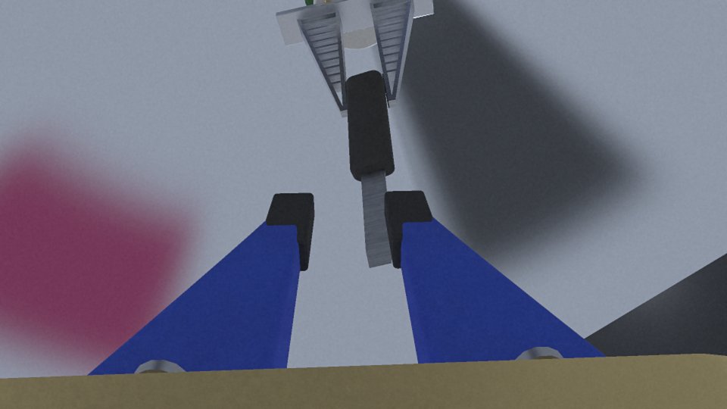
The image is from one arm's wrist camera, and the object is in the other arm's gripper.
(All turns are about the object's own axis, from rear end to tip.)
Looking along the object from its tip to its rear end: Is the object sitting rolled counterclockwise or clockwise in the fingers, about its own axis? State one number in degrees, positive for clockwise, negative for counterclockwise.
-7.2
